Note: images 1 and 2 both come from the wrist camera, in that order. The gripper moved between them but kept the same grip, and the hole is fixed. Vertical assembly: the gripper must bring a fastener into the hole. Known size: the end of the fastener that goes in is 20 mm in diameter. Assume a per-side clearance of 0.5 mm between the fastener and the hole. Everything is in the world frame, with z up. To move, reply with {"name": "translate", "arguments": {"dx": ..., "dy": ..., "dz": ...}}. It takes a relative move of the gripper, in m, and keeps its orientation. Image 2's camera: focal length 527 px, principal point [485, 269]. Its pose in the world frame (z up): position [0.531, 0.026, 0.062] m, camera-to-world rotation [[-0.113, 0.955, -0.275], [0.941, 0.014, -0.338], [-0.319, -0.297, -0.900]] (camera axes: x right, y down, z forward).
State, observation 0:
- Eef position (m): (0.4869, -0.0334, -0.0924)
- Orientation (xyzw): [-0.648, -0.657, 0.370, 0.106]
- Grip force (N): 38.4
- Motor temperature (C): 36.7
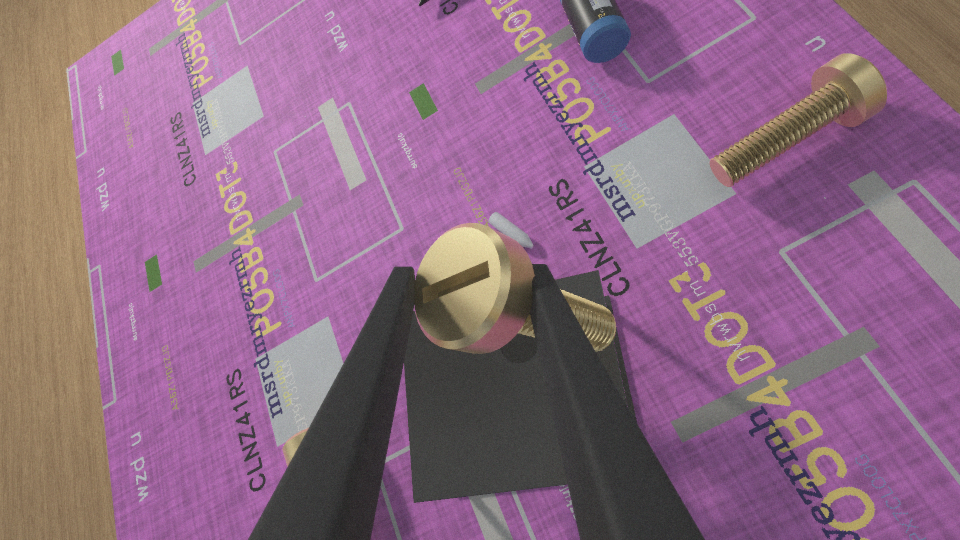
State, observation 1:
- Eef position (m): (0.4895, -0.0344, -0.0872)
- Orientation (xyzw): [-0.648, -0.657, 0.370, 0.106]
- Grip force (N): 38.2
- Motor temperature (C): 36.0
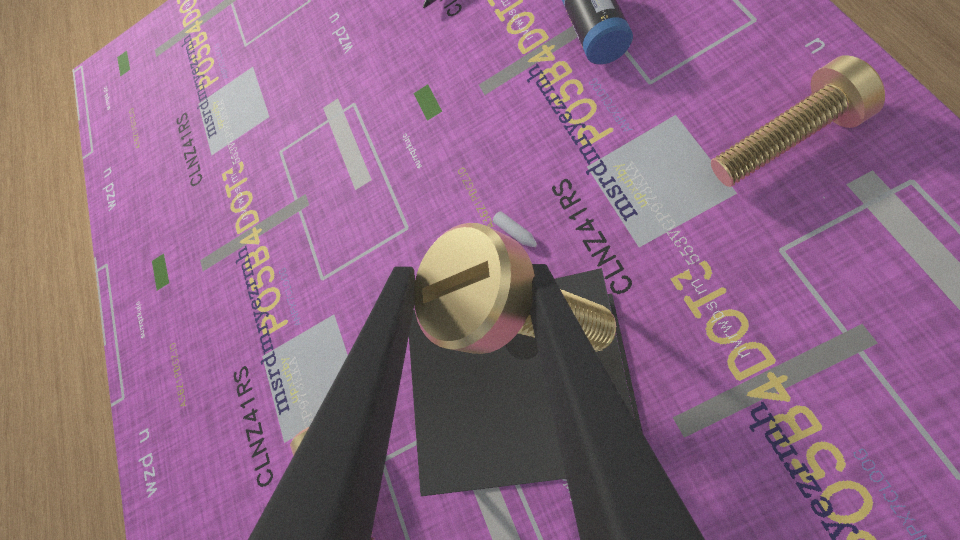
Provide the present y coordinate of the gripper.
-0.0344
